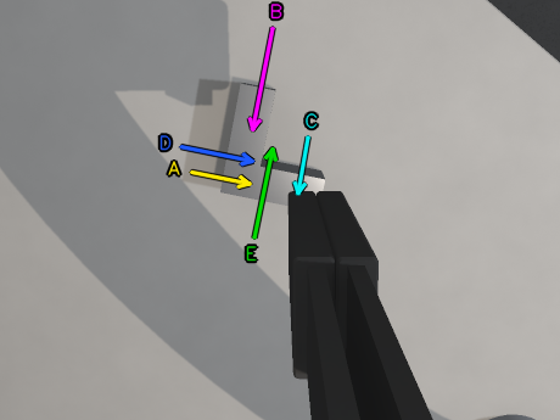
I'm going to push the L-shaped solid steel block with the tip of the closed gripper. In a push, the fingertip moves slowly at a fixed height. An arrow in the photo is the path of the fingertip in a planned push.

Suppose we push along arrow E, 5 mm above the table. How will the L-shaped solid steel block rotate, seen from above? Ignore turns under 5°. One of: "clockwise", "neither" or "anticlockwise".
anticlockwise
